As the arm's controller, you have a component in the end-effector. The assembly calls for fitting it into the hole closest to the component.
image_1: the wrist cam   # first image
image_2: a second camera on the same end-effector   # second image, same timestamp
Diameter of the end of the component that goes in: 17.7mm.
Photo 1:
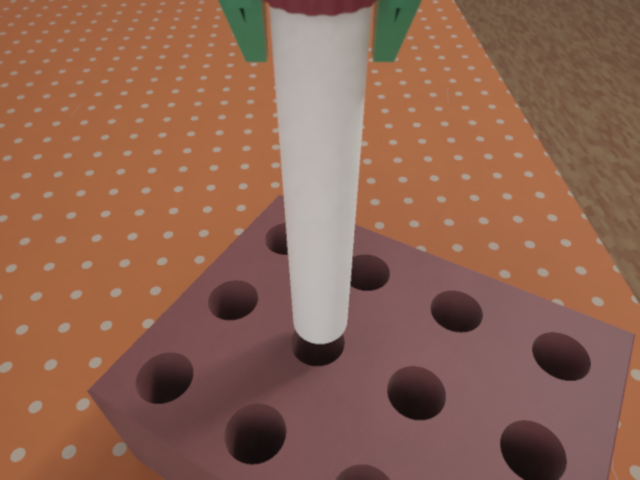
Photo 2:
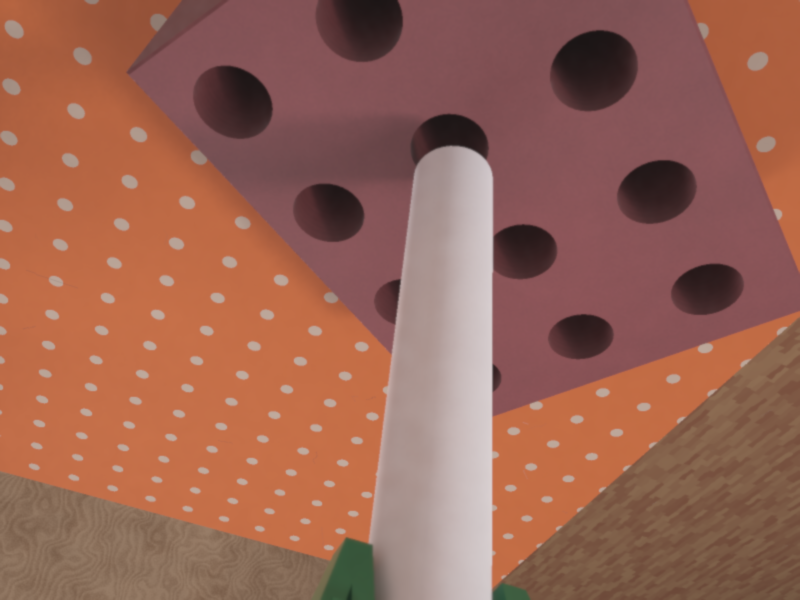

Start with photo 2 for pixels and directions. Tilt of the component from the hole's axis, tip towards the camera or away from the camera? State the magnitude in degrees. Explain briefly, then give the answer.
If it were straight, the component would be seen about 33° from end-on
It's seen about 36° from end-on
Its back end leans 36 - 33 = 3° away from the camera, so its tip points towards the camera
Answer: 3 degrees towards
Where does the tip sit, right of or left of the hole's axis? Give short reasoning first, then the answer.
Tip at [453, 176], hole at [449, 149]
Gap along the axis ≈ 11.9 mm
Pushed straight in, it lands at [454, 149]
Its miss has a component of 5.0 px right
Scale that way ≈ 4.17 px/mm
Offset = 5.0 / 4.17 = 1.2 mm
Answer: right
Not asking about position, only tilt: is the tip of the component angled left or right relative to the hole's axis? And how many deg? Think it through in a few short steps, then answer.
Tip at [453, 176]
50 mm back along its center line: [442, 342]
If it were straight, that would be at [447, 331]
The difference has a component of 3.8 px left
At about 5.57 px/mm, that's 3.8 / 5.57 = 0.7 mm
Its back end leans asin(0.7 / 50) = 1° that way, so its tip points right
Answer: 1 degree right
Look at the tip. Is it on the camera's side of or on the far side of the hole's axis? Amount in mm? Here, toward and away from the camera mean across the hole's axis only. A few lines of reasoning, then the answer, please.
Photo 2: tip at [453, 176], hole at [449, 149]
Photo 1: tip at [320, 321], hole at [317, 342]
Let g be the gap along the axis, d the offset away from photo 2's camera, and s the offset to the right in photo 2
s ≈ 1.2 mm
In photo 2 it looks 6.1 mm out along the axis: 0.51 g + 0.86 d - 0.01 s = 6.1
In photo 1 it looks 6.9 mm out along the axis: 0.54 g - 0.77 d + 0.35 s = 6.9
Solving: g = 12.0 mm, d = 0.0 mm
Answer: 0.0 mm
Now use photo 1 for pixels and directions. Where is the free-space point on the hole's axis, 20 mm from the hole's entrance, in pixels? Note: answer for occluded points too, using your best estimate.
[316, 308]
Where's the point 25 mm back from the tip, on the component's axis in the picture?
[320, 276]
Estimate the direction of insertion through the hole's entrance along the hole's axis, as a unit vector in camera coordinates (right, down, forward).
[0.01, 0.69, 0.72]
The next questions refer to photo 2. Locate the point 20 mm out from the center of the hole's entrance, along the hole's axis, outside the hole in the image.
[447, 196]
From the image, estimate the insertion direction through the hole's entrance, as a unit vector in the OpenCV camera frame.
[0.07, -0.67, 0.73]
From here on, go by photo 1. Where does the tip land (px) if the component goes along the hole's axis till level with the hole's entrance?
[320, 340]
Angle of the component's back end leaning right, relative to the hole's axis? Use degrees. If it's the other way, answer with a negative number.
1
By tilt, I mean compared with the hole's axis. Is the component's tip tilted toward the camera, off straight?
No.
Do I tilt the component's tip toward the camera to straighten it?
Yes.
